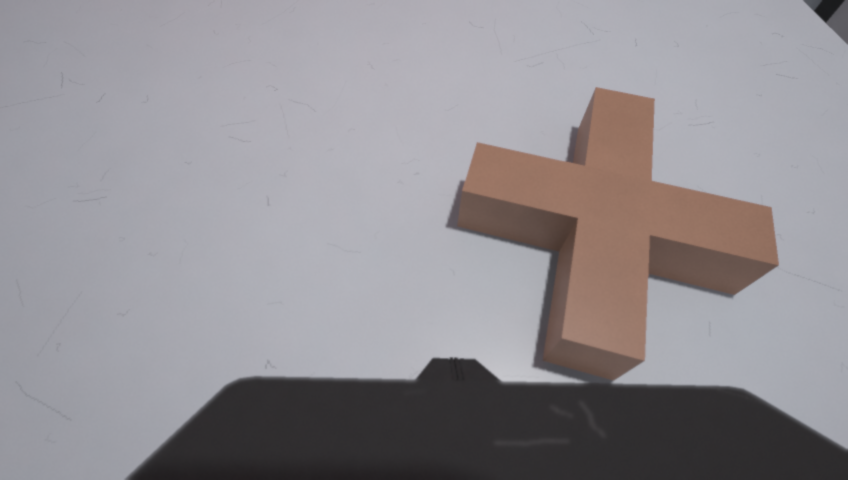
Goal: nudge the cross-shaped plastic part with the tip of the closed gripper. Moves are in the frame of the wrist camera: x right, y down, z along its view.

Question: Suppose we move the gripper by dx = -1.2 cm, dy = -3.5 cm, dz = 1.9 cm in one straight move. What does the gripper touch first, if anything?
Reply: Nothing
